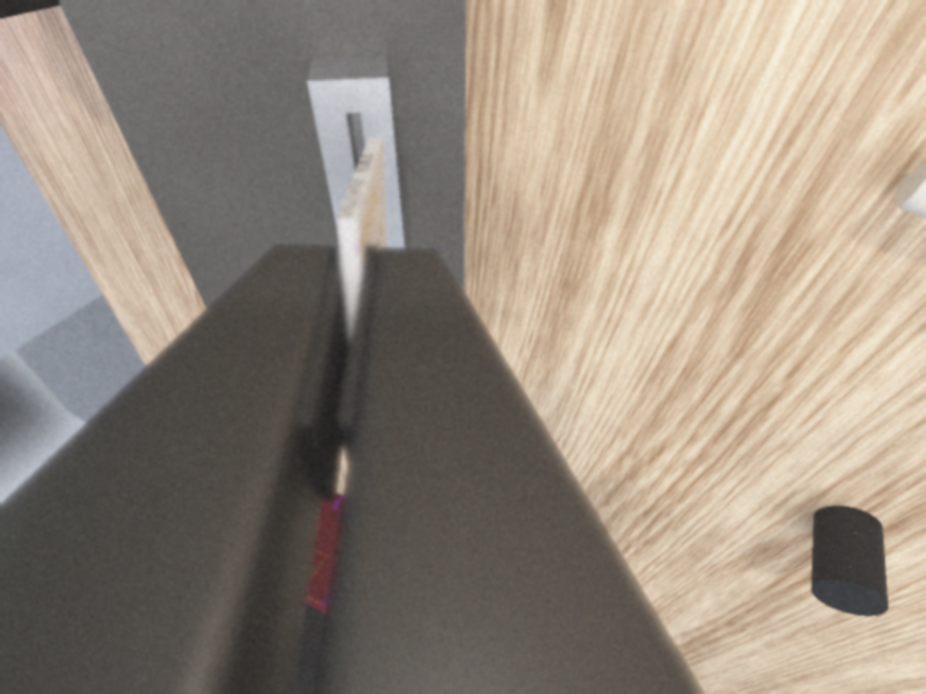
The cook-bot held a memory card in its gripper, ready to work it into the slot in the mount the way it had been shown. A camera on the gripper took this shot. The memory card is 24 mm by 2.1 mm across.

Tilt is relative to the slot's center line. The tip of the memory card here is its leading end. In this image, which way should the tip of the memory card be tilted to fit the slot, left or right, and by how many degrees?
Left, 6 degrees
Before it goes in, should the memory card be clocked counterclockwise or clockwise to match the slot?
counterclockwise
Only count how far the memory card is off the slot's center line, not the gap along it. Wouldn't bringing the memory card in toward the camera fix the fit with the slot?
No
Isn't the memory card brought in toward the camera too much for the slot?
Yes
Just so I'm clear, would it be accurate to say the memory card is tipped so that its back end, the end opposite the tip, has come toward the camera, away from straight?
Yes
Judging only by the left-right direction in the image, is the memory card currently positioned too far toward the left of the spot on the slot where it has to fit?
No
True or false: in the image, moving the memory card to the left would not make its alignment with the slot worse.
True
